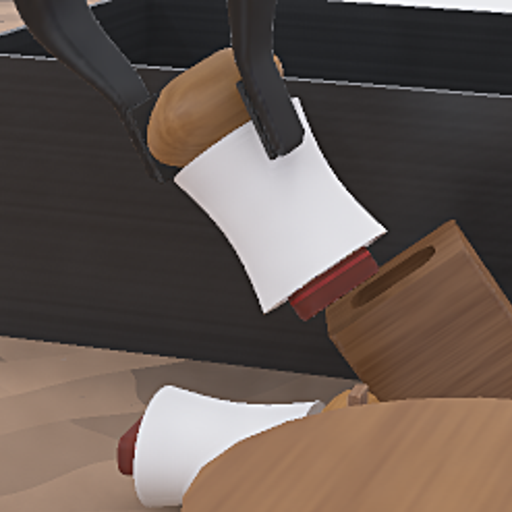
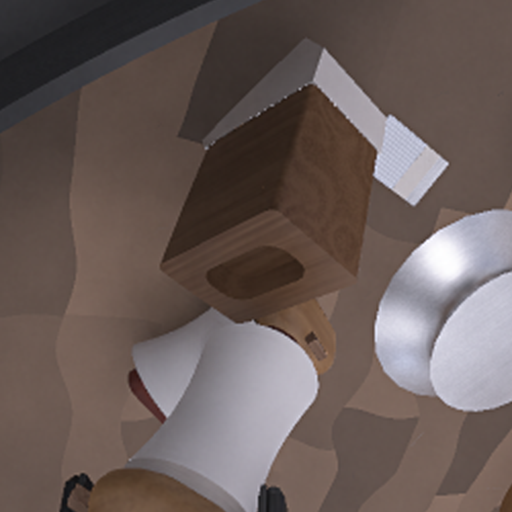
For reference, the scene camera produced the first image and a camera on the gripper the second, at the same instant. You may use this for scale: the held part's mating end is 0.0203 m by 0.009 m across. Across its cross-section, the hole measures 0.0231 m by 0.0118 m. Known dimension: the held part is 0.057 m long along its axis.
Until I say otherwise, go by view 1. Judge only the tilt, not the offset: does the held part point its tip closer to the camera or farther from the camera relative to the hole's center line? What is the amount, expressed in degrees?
closer, 17 degrees
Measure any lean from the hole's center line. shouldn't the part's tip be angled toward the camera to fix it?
no
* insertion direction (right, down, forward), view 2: [0.07, -0.75, 0.66]
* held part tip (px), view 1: [342, 296]
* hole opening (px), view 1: [392, 277]
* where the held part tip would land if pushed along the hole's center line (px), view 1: [361, 323]
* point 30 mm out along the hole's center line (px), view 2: [218, 410]
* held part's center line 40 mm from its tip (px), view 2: [185, 503]
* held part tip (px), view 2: [269, 354]
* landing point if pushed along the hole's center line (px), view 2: [275, 325]
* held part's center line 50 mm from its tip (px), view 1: [210, 101]
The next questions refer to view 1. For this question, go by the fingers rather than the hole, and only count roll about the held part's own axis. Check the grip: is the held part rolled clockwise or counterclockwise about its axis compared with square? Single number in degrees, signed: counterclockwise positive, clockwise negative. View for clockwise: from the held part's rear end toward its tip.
-28
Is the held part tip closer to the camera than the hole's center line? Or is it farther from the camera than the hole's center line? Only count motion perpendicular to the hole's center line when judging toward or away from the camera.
closer
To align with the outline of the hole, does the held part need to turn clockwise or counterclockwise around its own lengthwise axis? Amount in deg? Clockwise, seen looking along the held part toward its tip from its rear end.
clockwise, 25 degrees
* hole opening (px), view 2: [253, 274]
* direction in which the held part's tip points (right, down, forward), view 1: [0.56, 0.82, 0.10]
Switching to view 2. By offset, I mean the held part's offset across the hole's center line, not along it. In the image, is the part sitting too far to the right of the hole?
Yes
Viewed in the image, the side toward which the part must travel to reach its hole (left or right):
Left
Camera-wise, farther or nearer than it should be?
Farther
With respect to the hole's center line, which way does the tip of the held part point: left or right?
right
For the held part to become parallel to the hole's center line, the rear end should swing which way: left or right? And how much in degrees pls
right, 14 degrees
